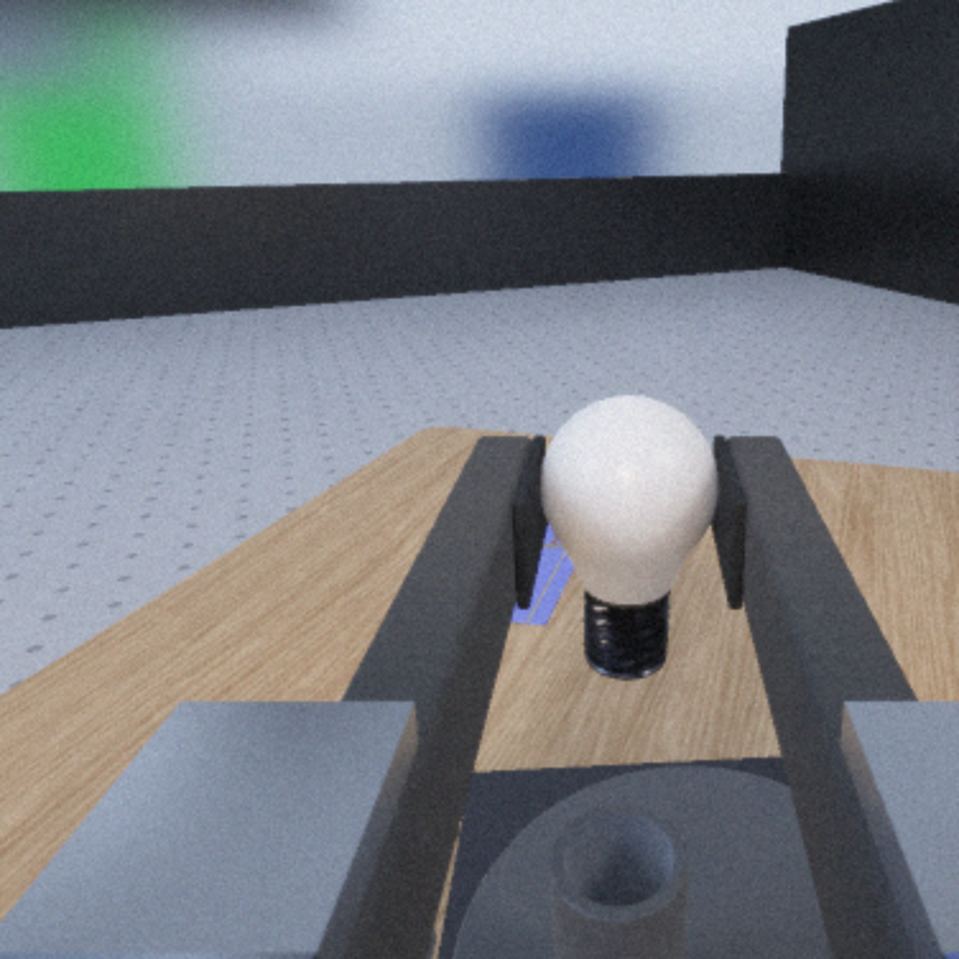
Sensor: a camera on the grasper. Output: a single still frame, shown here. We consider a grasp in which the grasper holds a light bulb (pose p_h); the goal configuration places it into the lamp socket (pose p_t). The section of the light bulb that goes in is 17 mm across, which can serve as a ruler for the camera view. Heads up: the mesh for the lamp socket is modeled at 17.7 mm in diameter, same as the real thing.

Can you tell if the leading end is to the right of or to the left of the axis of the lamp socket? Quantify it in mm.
1.7 mm right

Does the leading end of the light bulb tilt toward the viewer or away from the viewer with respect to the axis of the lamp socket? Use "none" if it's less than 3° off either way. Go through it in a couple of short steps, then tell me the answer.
If it were straight, the light bulb would be seen about 55° from end-on
It's seen about 54° from end-on
Its top leans 55 - 54 = 1° toward the viewer, so its leading end points away from the viewer
Answer: none

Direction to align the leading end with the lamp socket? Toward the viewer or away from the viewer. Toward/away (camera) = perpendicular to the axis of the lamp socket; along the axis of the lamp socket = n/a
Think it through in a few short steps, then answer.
Leading end at [625, 655], lamp socket at [619, 856]
Gap along the axis ≈ 12.6 mm
Pushed straight in, it lands at [626, 708]
Its miss has a component of 145.4 px away from the viewer
Scale that way ≈ 4.12 px/mm
Offset = 145.4 / 4.12 = 35.3 mm
Answer: Toward

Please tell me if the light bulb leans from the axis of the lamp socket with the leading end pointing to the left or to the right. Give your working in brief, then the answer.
Leading end at [625, 655]
50 mm back along its center line: [630, 418]
If it were straight, that would be at [622, 416]
The difference has a component of 8.4 px to the right
At about 5.56 px/mm, that's 8.4 / 5.56 = 1.5 mm
Its top leans asin(1.5 / 50) = 2° that way, so its leading end points to the left
Answer: Left

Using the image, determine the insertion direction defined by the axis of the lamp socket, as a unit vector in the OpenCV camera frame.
[0.01, 0.96, 0.28]

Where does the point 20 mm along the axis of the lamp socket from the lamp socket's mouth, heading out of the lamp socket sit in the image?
[617, 753]

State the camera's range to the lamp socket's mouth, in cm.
14.8 cm

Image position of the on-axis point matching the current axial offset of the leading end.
[618, 792]
